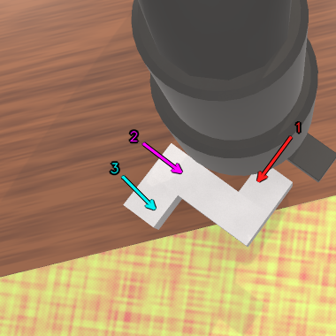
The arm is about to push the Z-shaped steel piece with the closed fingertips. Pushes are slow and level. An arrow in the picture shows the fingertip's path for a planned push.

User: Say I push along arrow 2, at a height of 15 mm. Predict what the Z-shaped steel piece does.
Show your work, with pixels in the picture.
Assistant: The push goes from (144, 144) to (180, 171).
In the picture, it goes mostly right.
The center of mass is at (209, 195).
The push's line passes through the center of mass.
Pushing right, through the center of mass, slides it with almost no turn.
Answer: It slides along with almost no turn.
